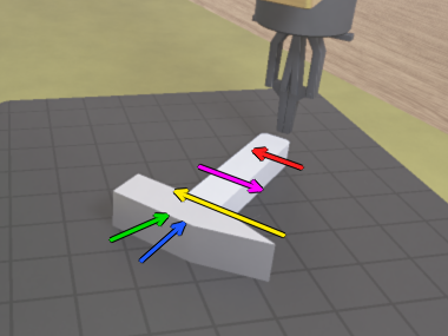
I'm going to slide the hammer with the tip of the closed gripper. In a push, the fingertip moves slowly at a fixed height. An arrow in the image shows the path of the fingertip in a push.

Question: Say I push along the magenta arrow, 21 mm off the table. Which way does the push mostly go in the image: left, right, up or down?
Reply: right

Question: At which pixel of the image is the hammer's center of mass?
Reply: (184, 219)

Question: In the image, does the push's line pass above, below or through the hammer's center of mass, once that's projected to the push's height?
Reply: Above it

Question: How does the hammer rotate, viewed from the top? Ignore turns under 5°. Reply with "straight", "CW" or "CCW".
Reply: CW
